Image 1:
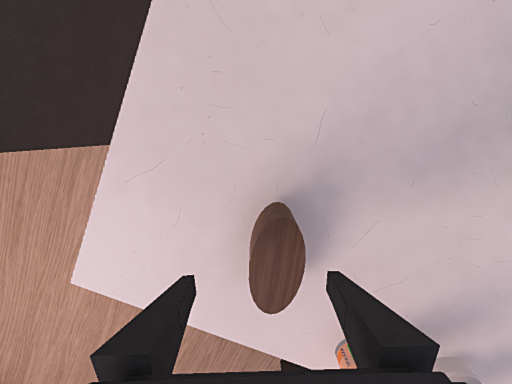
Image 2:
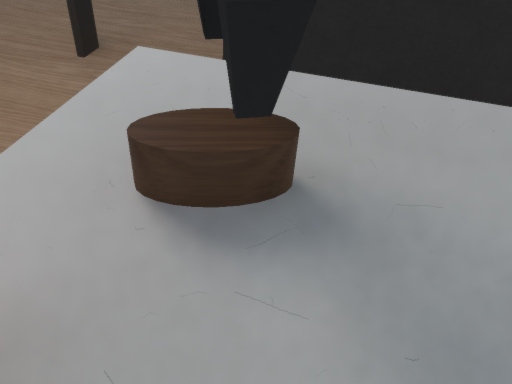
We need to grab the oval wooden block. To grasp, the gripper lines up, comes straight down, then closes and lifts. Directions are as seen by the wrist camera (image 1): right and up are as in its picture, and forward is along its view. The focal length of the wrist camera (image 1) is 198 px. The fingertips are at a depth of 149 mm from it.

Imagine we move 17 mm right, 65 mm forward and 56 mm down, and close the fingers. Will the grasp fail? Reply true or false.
true

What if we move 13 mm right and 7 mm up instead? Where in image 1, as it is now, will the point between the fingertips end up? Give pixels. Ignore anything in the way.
[278, 273]

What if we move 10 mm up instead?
[261, 269]

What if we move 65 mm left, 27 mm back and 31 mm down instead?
[156, 353]

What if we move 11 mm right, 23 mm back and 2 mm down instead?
[280, 302]

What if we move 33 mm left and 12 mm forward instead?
[220, 275]

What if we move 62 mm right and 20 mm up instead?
[343, 255]
